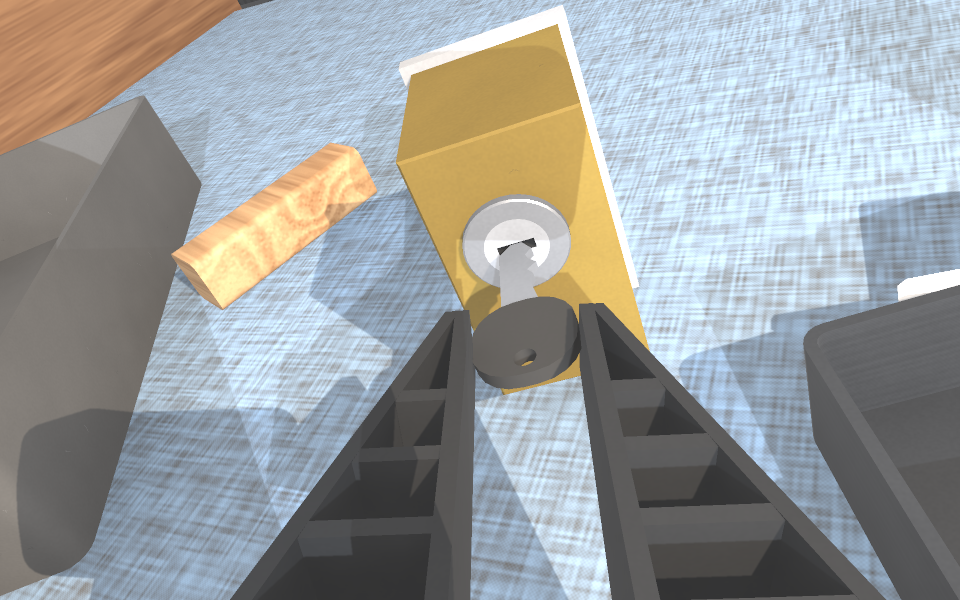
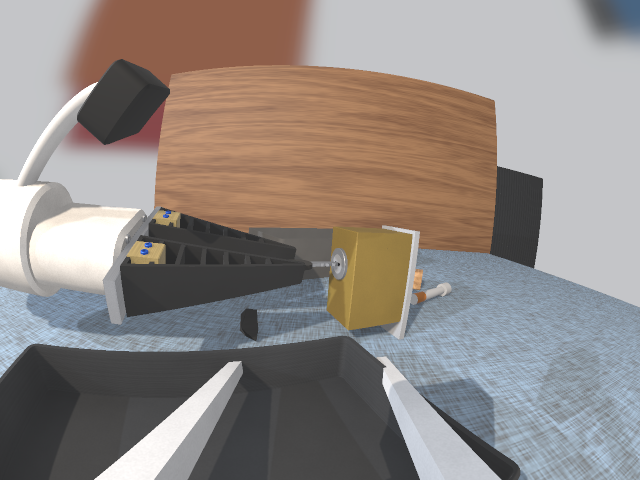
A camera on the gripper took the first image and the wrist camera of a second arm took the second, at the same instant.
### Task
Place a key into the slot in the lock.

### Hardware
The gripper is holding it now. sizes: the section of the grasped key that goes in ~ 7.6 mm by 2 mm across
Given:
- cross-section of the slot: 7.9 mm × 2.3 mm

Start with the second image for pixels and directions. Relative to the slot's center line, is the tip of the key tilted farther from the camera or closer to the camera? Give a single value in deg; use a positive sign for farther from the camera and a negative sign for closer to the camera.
0

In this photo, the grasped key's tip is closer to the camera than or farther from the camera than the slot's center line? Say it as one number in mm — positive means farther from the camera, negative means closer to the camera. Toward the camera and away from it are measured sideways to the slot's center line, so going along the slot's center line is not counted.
-0.1

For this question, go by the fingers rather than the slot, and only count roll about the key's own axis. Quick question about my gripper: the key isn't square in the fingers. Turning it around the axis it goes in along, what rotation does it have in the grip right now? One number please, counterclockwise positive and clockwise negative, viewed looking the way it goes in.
15°
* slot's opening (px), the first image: [516, 247]
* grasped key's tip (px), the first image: [517, 247]
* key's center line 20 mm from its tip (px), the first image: [522, 307]
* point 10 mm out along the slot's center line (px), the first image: [519, 275]
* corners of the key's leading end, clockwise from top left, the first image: [510, 245], [521, 242], [524, 249], [513, 252]
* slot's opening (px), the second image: [337, 263]
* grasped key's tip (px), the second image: [337, 263]
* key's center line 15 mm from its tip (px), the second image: [317, 264]
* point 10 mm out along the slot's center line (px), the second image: [324, 264]
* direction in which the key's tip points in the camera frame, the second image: [0.92, 0.02, 0.38]
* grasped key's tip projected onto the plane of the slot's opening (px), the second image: [337, 263]
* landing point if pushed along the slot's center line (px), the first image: [517, 246]
